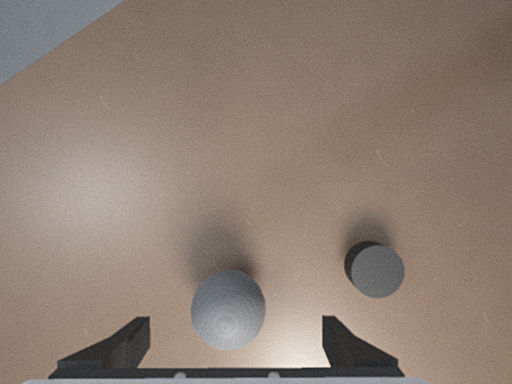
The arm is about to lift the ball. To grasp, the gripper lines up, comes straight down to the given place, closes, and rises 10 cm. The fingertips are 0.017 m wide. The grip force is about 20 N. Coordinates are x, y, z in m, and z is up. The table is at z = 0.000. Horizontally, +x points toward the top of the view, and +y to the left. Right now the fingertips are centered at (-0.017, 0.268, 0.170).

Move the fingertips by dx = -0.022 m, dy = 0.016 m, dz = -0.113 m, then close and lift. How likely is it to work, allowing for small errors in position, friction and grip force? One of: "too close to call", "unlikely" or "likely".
unlikely

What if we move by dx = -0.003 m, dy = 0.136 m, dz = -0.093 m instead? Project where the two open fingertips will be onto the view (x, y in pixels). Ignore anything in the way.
(27, 282) and (138, 281)

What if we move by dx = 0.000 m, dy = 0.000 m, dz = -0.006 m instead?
(153, 326) and (319, 325)

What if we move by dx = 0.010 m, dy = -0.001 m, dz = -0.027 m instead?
(165, 294) and (313, 293)

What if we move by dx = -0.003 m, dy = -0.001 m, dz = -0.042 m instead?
(173, 305) and (309, 304)

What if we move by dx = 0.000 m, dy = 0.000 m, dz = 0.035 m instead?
(122, 371) and (339, 369)

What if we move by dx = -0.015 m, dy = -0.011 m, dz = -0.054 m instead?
(191, 314) and (320, 314)

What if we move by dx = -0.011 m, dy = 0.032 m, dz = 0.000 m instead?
(91, 351) and (262, 350)
